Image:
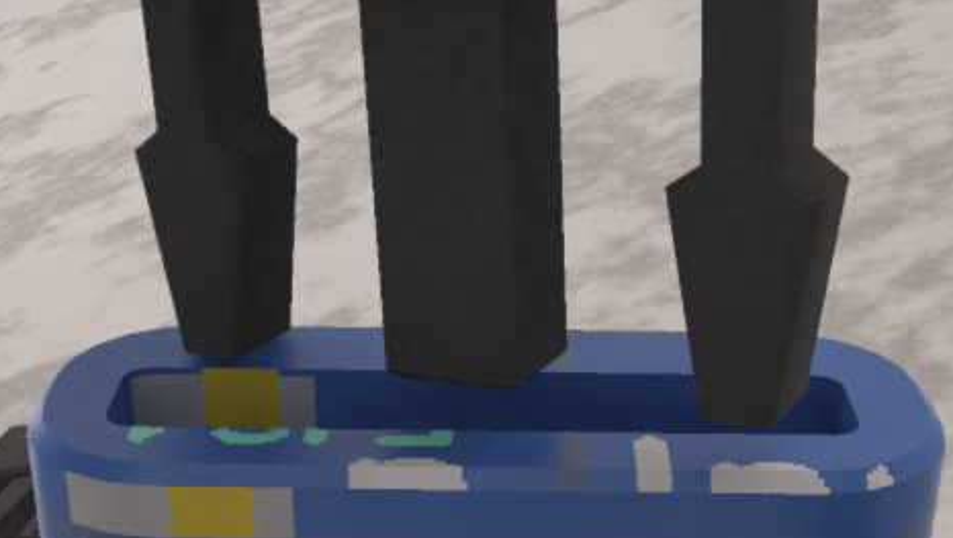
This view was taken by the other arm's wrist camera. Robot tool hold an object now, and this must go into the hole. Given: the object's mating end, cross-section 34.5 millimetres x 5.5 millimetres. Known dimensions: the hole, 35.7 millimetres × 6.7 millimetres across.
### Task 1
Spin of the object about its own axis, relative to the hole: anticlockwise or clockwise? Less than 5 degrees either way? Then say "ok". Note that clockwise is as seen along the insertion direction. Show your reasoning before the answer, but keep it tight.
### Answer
Across its leading end, its midline runs from [210, 335] to [790, 408]
Matched to the hole, that would run from [155, 382] to [803, 355]
So it's rolled about 27° clockwise
Answer: Clockwise
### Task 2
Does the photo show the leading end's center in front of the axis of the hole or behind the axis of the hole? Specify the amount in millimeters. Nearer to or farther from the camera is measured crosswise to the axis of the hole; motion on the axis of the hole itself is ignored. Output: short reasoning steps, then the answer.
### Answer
Leading end at [478, 369], hole at [483, 400]
Gap along the axis ≈ 1.7 mm
Pushed straight in, it lands at [477, 400]
Its miss has a component of 0.7 px toward the viewer
Scale that way ≈ 8.91 px/mm
Offset = 0.7 / 8.91 = 0.1 mm
Answer: In front, 0.1 mm
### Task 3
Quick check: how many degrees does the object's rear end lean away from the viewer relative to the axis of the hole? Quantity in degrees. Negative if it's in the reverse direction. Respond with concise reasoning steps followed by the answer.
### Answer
If it were straight, the object would be seen about 66° from end-on
It's seen about 71° from end-on
Its rear end leans 71 - 66 = 5° away from the viewer, so its leading end points toward the viewer
Answer: 5
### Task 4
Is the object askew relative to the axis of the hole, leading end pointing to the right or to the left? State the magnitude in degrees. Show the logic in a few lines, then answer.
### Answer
Leading end at [478, 369]
10 mm back along its center line: [467, 160]
If it were straight, that would be at [479, 165]
The difference has a component of 12.8 px to the left
At about 22.13 px/mm, that's 12.8 / 22.13 = 0.6 mm
Its rear end leans asin(0.6 / 10) = 3° that way, so its leading end points to the right
Answer: Right, 3 degrees
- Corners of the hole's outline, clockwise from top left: [126, 367], [840, 375], [864, 435], [100, 426]
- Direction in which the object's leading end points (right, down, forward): [0.05, 0.91, 0.42]
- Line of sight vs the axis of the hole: 65 degrees
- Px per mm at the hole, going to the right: 20.7
